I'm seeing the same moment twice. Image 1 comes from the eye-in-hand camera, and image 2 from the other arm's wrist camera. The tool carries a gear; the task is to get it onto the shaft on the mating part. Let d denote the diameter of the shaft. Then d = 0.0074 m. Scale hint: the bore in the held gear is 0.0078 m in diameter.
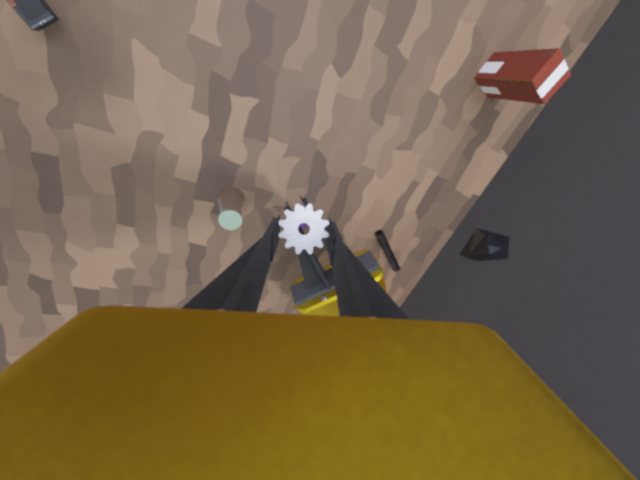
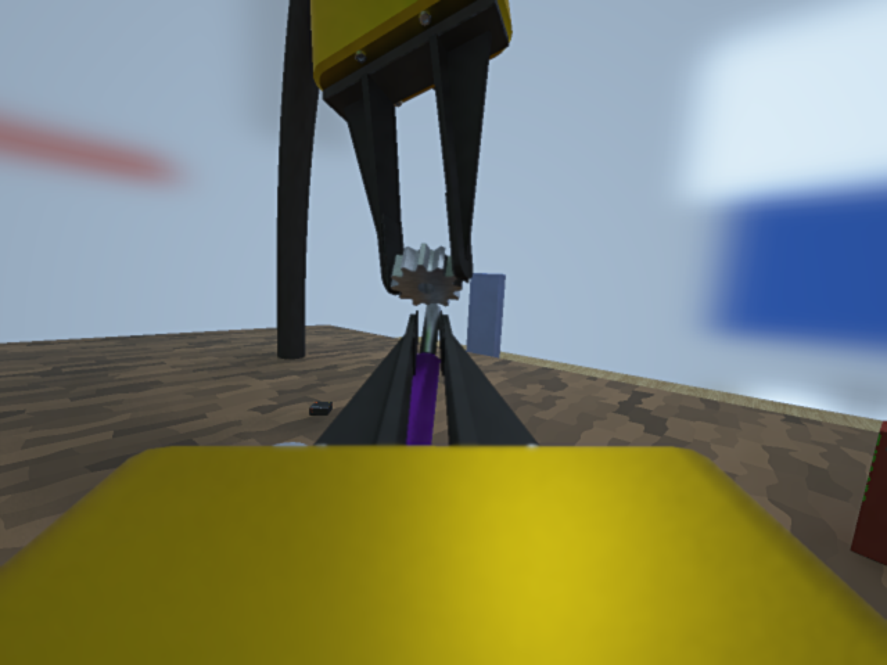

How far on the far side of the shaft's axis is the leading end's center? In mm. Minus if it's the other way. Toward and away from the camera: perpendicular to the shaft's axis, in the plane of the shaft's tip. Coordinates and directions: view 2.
-12.8

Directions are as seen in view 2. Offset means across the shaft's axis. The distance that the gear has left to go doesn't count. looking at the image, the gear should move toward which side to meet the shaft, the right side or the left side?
the right side

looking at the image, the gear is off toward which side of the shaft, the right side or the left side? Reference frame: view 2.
the left side
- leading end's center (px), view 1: (303, 230)
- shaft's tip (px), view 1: (300, 209)
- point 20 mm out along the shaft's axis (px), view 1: (300, 204)
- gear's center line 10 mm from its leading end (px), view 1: (303, 229)
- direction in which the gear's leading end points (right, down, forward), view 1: [-0.06, 0.01, 1.00]
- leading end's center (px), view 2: (426, 288)
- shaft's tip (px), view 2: (433, 306)
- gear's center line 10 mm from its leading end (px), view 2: (428, 270)
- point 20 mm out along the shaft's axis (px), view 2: (438, 272)
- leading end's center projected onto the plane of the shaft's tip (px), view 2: (426, 288)
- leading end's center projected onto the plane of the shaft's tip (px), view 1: (303, 230)
